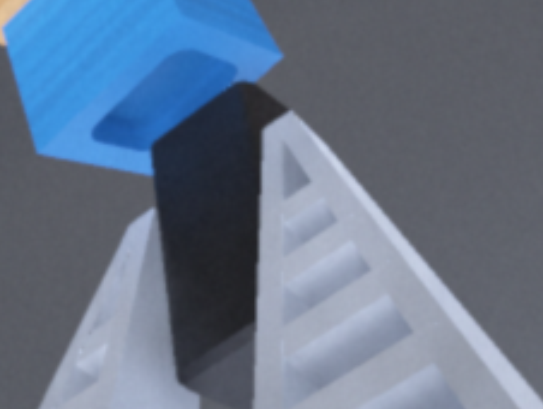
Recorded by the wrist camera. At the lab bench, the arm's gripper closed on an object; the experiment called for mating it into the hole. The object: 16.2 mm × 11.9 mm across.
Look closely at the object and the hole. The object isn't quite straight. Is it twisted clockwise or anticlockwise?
clockwise
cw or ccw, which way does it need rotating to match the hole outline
ccw
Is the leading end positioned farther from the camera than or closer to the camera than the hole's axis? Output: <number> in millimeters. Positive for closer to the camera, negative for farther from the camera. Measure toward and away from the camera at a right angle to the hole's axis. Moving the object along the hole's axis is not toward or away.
-3.3
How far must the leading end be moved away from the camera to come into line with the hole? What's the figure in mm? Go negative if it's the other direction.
-3.3
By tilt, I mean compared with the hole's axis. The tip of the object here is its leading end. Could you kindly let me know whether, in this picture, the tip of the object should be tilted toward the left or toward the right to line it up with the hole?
The tip should be tilted toward the left.
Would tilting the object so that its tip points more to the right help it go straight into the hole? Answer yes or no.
no
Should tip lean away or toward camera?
toward
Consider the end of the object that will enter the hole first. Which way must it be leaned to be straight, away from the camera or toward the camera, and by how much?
Toward the camera, 12°
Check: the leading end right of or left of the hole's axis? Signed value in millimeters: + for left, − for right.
-4.9
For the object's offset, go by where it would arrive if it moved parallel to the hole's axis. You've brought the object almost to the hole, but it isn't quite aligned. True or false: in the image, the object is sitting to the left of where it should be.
False
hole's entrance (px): x=166, y=102
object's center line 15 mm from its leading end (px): x=245, y=238
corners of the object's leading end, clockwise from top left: x=151, y=143, x=241, y=77, x=292, y=115, x=204, y=177
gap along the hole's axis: 4.9 mm
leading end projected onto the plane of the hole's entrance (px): x=207, y=97
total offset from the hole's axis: 5.9 mm
